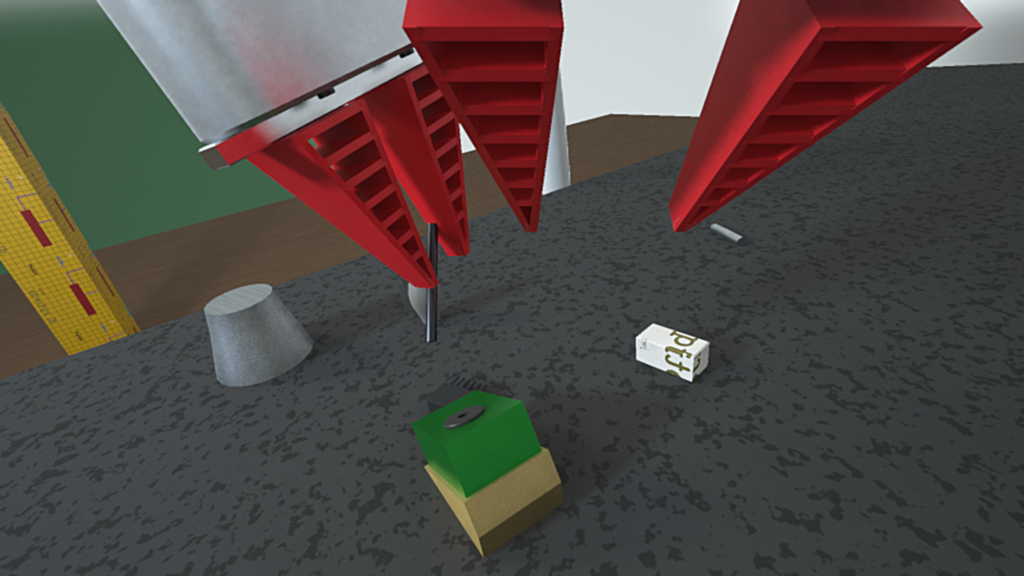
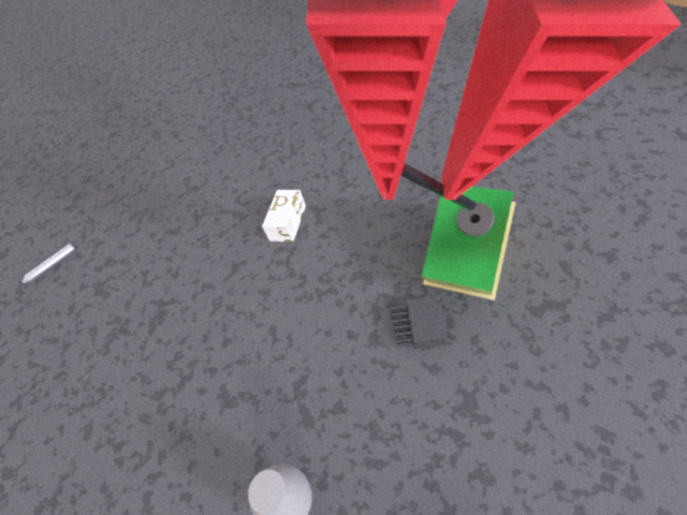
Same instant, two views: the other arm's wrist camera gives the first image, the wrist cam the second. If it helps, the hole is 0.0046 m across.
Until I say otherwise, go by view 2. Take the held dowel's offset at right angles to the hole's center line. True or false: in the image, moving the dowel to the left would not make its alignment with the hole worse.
False
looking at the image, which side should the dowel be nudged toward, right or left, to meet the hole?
right
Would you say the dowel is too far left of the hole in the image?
Yes
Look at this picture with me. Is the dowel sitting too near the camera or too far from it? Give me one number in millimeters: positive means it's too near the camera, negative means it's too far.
+3.0 mm
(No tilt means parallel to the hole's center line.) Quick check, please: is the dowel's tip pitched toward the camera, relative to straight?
Yes
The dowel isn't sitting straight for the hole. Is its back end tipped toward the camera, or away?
Away
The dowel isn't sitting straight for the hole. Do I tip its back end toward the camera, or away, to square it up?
Toward
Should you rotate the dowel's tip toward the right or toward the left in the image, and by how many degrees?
Toward the left, 25.3°
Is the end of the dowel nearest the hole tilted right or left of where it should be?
right
